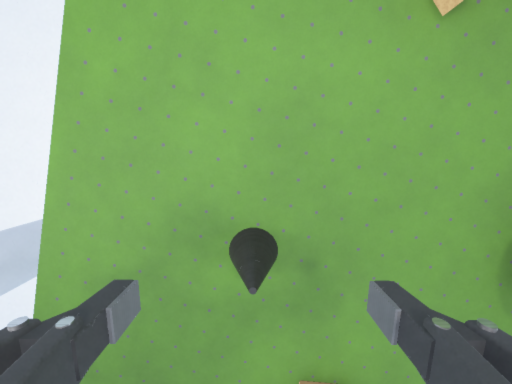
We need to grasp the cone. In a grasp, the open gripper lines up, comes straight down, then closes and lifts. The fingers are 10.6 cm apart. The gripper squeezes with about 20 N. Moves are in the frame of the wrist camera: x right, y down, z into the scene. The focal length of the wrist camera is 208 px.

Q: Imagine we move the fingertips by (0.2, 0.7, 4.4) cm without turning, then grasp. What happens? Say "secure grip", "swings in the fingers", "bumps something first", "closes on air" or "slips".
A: secure grip

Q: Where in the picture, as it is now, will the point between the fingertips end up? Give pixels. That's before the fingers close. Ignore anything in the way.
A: (257, 273)

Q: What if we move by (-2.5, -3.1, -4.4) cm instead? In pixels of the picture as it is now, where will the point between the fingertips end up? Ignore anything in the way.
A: (156, 258)

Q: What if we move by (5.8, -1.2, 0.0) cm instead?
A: (379, 270)
